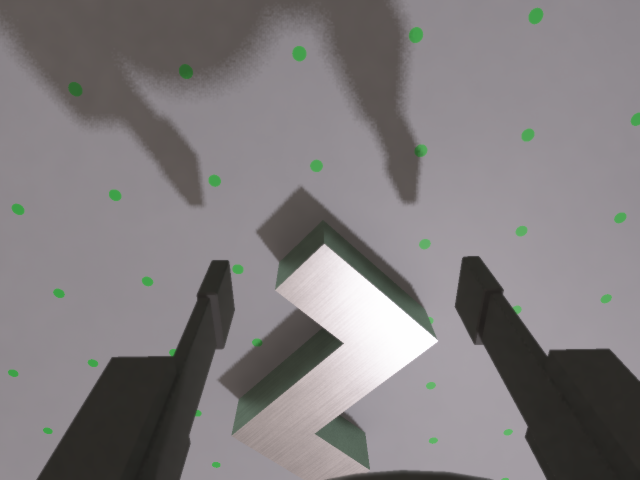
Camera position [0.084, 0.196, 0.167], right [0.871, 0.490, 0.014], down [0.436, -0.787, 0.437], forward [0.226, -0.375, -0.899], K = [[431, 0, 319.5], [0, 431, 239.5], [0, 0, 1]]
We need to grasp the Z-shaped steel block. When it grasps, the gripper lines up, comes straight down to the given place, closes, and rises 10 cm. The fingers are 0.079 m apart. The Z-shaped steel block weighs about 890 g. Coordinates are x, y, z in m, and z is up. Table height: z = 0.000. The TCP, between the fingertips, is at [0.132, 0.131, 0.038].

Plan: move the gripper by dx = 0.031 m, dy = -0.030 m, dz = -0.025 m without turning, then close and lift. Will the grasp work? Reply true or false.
true

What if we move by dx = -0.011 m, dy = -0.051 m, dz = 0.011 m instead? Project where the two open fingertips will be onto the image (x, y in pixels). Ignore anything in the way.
[142, 394] and [358, 390]

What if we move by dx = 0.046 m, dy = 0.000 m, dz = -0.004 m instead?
[345, 330] and [551, 327]

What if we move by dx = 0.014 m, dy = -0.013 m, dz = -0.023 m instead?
[259, 294] and [448, 291]
